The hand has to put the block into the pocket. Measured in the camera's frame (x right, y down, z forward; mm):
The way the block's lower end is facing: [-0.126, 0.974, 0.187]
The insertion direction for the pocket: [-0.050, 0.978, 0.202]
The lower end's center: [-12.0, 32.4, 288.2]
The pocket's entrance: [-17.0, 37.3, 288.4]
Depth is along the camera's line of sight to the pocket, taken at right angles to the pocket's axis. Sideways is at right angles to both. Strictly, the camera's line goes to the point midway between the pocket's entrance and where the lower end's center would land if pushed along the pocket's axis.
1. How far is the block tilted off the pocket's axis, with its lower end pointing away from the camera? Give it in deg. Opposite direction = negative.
-1

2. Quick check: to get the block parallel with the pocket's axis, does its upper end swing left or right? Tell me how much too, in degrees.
Left, 4°

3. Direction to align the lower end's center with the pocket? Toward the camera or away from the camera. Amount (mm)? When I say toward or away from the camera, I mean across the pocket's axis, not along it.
Toward, 0.6 mm

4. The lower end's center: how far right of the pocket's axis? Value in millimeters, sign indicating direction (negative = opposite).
+4.8
